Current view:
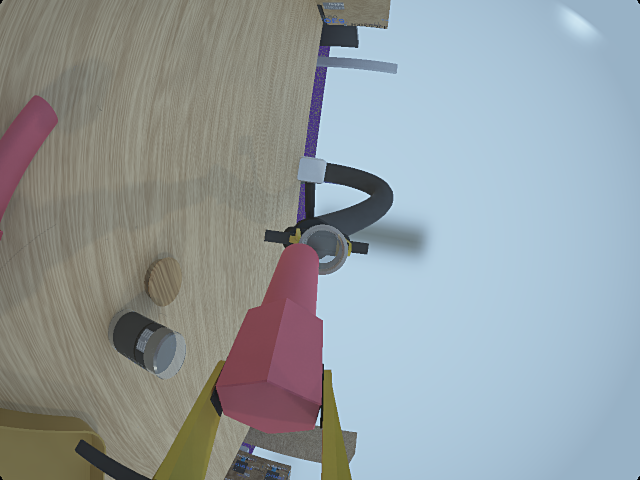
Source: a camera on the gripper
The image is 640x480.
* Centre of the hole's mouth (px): (322, 250)
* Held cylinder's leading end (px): (299, 261)
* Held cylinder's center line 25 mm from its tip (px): (295, 277)
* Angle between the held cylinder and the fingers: 0.0°

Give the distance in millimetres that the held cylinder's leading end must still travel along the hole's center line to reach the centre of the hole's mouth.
Can't tell exactly when looking along the axis: probably 0 to 14 mm. A look from the side would help.
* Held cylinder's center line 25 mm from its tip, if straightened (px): (295, 266)
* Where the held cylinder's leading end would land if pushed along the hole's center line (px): (300, 260)
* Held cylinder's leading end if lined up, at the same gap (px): (322, 250)

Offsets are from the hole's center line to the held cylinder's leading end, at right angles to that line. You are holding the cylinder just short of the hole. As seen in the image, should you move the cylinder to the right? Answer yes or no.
Yes

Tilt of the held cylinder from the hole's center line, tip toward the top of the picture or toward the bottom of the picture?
Up

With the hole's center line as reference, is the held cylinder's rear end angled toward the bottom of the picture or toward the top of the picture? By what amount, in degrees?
18.1° down

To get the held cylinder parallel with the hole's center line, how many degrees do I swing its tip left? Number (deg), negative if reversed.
0.6

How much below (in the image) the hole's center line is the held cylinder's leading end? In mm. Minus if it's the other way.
8.3

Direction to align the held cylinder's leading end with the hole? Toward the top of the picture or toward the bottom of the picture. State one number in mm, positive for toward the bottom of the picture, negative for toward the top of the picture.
-8.3
